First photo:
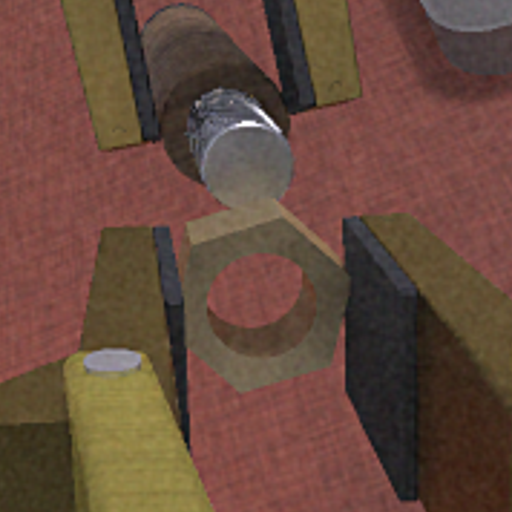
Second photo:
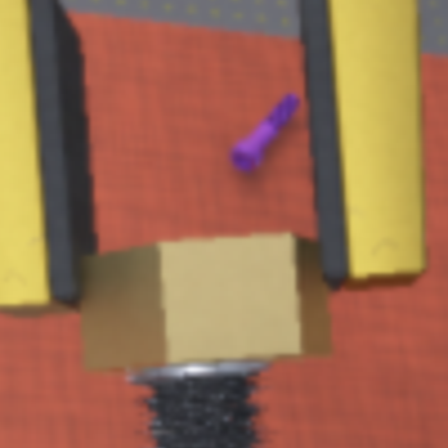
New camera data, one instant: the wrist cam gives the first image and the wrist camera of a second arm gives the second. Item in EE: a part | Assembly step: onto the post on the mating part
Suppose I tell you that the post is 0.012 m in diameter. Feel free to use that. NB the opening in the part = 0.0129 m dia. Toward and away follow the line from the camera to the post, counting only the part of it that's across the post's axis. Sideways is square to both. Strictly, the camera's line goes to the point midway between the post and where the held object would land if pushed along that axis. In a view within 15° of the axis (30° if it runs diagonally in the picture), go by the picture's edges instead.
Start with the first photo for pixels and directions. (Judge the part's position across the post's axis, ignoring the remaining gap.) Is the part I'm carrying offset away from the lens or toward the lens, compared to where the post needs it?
It's offset away from the lens.
